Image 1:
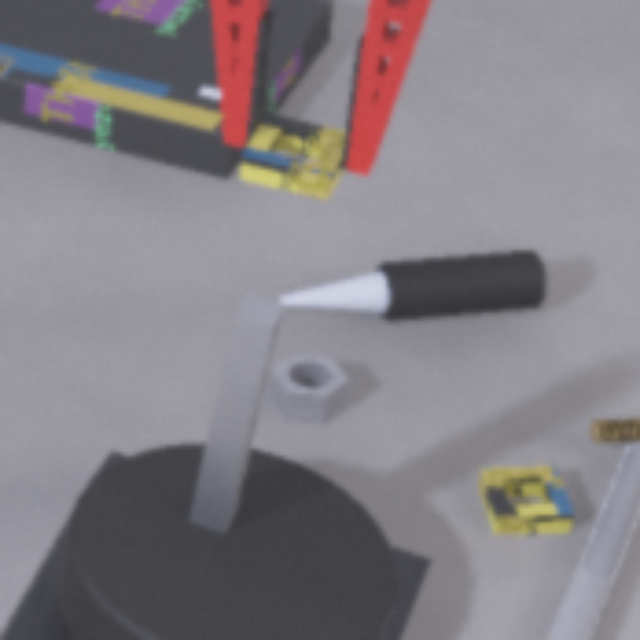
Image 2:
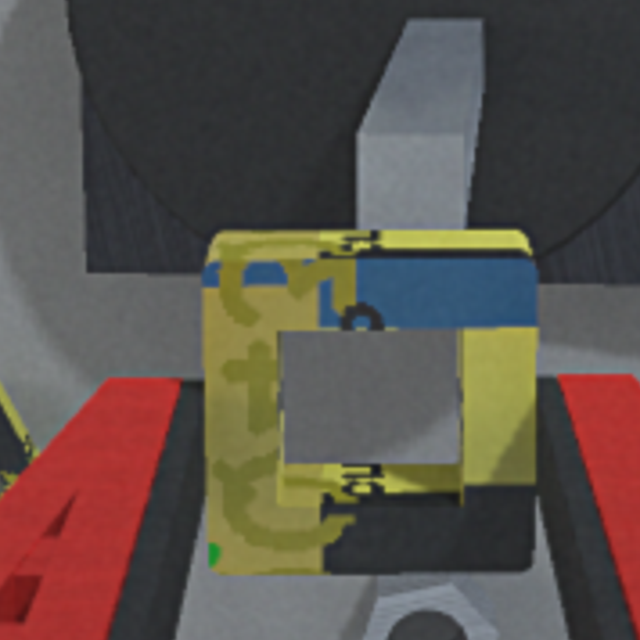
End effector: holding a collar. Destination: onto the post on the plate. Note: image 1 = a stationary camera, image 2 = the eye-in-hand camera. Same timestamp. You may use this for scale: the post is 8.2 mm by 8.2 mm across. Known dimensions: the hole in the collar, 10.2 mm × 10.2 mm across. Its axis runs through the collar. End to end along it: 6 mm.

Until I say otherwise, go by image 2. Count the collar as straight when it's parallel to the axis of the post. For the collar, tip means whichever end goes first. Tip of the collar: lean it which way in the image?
Right
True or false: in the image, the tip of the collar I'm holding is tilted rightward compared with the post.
False
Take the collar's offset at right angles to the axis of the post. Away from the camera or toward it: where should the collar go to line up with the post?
Toward it
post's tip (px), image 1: (260, 308)
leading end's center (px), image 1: (296, 168)
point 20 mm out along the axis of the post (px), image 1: (279, 229)
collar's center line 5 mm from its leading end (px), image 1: (298, 147)
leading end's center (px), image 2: (370, 380)
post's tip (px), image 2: (410, 186)
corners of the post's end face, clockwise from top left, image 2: (357, 133), (463, 135), (463, 238), (358, 236)
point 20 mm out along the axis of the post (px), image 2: (389, 263)
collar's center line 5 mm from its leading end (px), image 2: (370, 414)
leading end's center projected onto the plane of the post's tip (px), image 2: (409, 224)
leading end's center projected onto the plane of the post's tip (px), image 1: (265, 301)
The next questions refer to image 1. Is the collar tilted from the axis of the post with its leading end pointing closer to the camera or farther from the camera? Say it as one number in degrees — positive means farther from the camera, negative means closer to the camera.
-1.1
